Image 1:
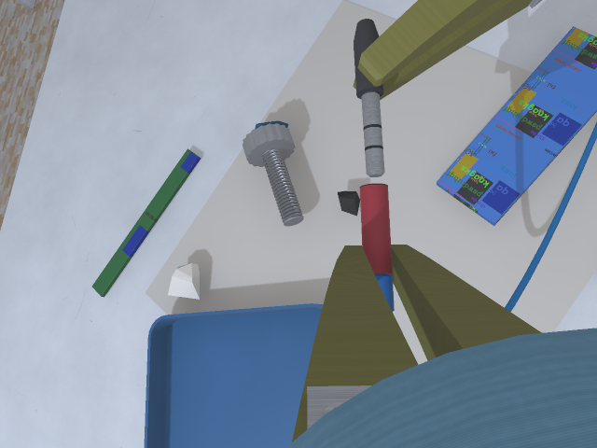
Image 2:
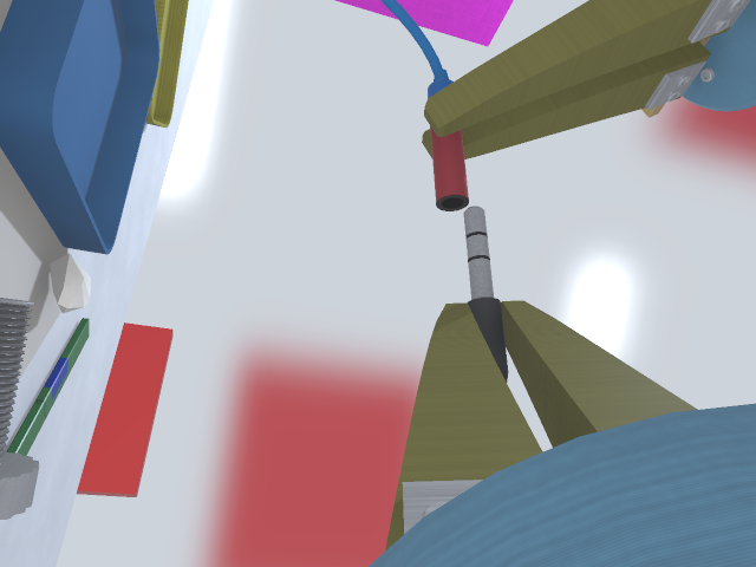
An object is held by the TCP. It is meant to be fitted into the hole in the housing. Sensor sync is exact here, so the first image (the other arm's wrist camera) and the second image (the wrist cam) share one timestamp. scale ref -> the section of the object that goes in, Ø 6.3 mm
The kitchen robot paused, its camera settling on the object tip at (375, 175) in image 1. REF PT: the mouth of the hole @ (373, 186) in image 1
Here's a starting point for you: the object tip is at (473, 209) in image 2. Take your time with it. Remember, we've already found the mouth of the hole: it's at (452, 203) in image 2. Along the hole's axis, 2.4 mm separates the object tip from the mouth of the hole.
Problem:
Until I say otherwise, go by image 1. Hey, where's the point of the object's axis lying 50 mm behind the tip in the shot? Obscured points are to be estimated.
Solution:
(366, 42)
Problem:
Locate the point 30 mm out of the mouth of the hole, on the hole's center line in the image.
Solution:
(370, 107)
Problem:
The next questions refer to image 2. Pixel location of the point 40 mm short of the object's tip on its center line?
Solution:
(486, 337)
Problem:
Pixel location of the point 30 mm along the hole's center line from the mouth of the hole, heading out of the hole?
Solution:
(460, 295)
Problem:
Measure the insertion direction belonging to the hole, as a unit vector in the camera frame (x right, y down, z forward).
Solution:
[-0.03, -0.93, 0.37]
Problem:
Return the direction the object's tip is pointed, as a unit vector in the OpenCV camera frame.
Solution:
[-0.03, -0.94, 0.35]
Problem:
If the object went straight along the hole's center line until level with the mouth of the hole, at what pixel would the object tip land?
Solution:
(473, 202)
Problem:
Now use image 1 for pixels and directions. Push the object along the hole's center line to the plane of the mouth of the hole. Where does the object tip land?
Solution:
(376, 182)
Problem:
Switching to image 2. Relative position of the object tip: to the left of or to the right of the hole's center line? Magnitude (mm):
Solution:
right, 6.2 mm
